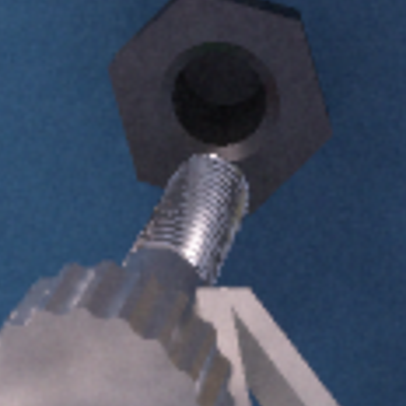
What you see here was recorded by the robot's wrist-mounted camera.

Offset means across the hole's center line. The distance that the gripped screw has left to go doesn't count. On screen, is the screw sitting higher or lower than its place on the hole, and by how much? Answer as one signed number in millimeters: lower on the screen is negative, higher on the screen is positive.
-5 mm
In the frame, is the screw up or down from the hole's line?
It's down from the line in the frame.
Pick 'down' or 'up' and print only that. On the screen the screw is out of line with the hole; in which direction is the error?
down
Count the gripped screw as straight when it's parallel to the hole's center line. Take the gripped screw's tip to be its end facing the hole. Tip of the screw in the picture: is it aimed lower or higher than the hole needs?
higher
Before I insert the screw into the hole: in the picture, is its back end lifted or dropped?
Dropped
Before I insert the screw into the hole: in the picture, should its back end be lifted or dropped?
Lifted
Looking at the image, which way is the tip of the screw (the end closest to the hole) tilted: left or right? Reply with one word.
right
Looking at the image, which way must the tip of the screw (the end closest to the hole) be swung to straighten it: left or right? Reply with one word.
left
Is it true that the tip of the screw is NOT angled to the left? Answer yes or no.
yes
